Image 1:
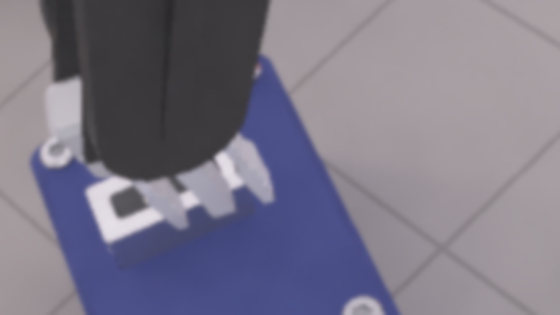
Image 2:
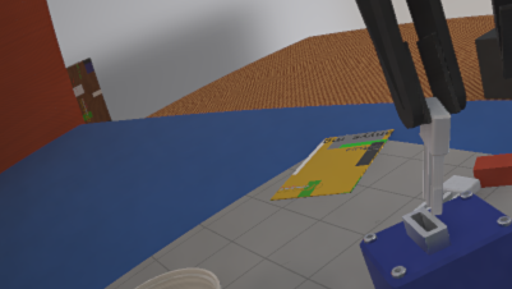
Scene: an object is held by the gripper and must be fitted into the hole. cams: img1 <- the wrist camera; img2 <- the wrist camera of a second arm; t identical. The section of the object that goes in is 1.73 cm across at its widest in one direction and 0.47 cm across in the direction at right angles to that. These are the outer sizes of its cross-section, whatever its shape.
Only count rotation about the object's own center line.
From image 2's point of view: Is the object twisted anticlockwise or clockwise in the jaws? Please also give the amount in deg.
clockwise, 12°

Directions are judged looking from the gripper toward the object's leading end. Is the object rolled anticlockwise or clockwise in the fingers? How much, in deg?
clockwise, 12°

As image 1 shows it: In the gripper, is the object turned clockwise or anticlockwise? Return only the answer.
clockwise

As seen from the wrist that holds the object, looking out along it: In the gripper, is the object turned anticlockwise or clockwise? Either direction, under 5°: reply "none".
clockwise
